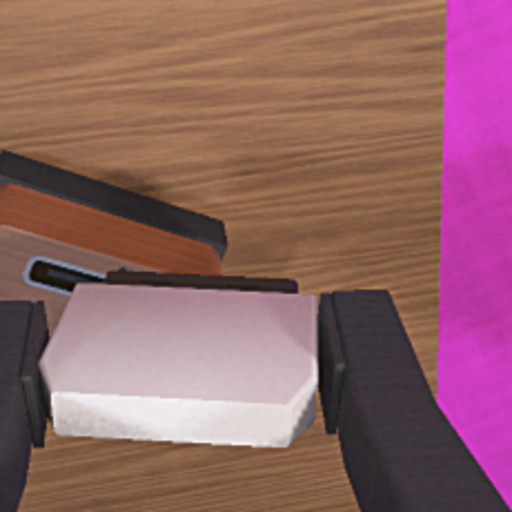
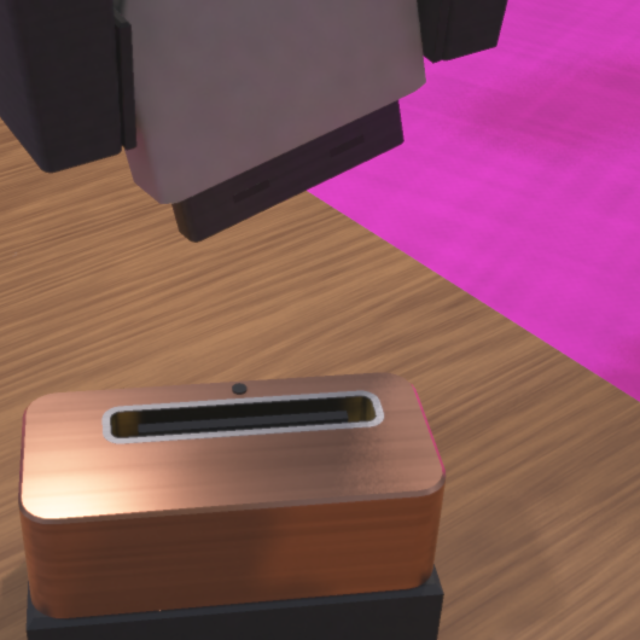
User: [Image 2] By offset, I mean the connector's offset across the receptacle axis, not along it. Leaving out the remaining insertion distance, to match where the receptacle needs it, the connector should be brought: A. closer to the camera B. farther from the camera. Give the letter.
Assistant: A
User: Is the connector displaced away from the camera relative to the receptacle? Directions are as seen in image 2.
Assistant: Yes
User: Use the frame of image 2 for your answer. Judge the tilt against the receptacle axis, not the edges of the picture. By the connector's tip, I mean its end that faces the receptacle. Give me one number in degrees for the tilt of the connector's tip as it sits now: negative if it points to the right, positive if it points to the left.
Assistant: -12°
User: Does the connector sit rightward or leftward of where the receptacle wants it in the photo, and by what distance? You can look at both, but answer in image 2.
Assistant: Rightward, 6 mm
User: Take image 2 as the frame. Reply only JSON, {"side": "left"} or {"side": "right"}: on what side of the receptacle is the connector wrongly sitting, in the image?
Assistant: {"side": "right"}
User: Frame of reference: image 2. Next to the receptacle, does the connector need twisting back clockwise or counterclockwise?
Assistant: clockwise
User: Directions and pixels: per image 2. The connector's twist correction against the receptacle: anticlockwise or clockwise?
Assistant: The twist correction is clockwise.
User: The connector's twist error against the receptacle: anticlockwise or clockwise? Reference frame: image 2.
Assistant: The twist error is anticlockwise.
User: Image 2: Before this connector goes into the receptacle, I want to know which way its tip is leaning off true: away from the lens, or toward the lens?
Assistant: Away from the lens
